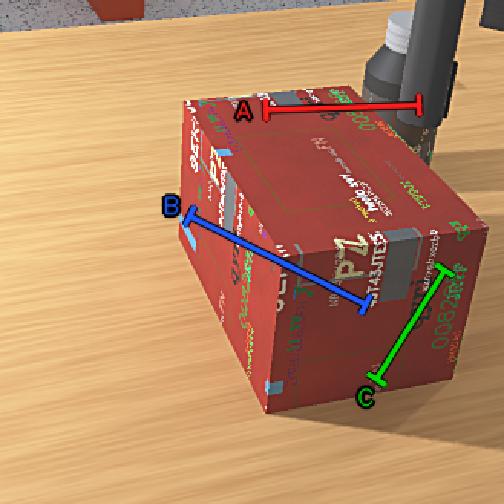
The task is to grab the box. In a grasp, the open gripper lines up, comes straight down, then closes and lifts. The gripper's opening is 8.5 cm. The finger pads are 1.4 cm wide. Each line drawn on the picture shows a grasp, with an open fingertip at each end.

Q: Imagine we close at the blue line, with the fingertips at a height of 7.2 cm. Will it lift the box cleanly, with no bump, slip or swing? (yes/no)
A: no
